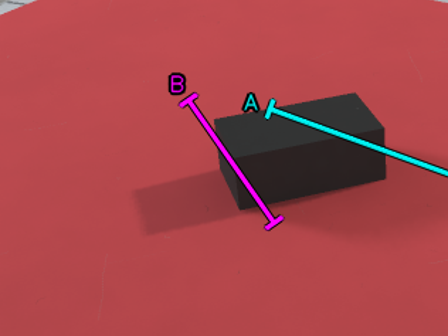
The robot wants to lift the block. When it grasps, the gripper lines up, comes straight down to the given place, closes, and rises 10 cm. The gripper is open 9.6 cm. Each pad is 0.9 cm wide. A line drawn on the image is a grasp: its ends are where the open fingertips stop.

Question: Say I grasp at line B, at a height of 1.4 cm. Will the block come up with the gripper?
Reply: Yes.
